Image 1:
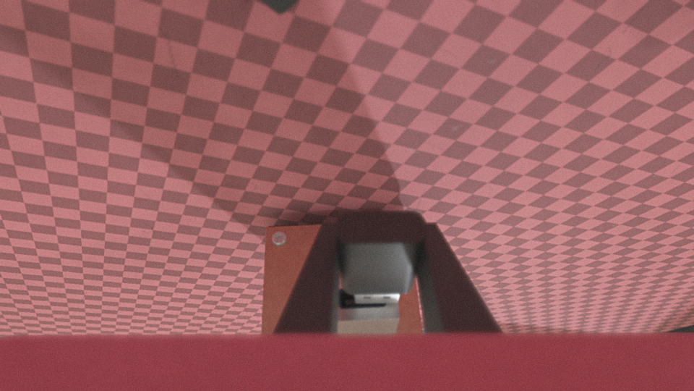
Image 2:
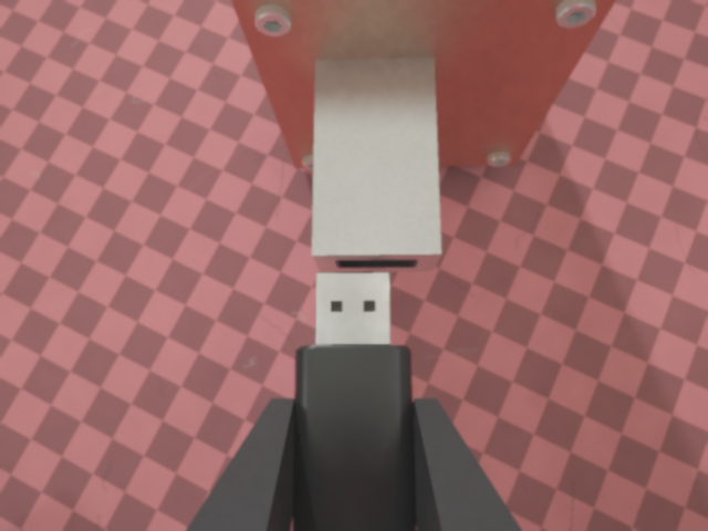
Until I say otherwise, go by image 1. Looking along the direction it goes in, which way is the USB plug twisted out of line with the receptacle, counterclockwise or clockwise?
It's twisted 3° clockwise out of line.

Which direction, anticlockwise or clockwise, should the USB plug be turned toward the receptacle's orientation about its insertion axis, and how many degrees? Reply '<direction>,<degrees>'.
anticlockwise,3

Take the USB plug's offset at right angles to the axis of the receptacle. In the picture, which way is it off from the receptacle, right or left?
right

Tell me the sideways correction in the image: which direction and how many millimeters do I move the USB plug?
Left, 4 mm

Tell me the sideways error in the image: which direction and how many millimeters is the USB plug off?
Right, 4 mm
